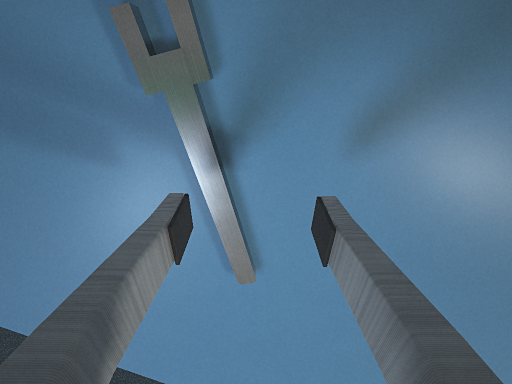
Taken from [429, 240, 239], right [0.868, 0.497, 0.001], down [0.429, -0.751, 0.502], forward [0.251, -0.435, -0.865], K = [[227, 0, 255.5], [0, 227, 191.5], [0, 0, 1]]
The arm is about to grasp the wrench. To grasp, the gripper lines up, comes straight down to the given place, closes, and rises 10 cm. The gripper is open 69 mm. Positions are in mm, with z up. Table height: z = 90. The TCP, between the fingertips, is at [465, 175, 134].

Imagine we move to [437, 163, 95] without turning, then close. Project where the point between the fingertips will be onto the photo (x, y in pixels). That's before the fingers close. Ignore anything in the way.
[210, 176]

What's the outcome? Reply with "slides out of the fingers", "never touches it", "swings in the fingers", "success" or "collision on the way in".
success

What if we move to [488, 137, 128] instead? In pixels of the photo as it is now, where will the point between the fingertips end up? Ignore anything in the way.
[255, 260]
